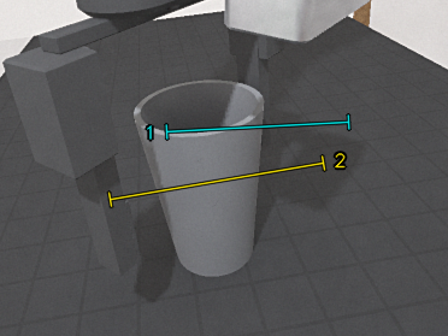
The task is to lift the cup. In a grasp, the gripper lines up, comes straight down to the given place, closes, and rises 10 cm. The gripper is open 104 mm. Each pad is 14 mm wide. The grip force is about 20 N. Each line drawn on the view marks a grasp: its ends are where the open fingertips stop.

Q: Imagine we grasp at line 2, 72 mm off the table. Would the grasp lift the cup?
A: No
